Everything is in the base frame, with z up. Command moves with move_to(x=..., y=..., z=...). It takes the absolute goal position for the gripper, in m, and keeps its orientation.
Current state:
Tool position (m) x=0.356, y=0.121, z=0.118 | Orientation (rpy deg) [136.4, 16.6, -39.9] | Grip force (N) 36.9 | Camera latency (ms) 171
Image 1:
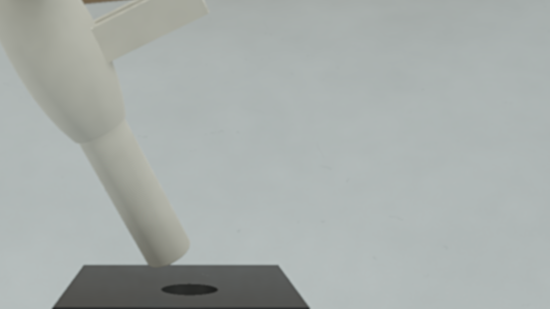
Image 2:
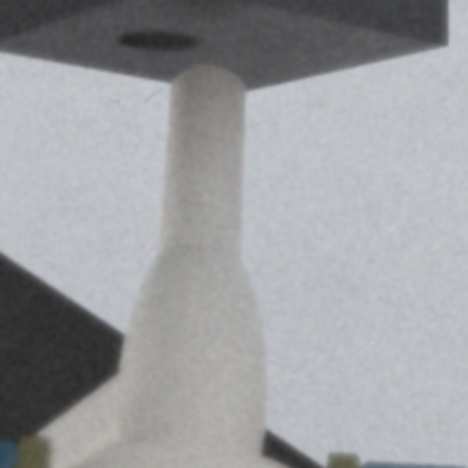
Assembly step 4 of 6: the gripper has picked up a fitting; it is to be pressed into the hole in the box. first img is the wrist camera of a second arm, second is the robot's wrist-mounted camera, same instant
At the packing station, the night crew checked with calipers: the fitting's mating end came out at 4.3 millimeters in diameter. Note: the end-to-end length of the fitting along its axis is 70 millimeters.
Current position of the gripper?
x=0.356, y=0.121, z=0.118
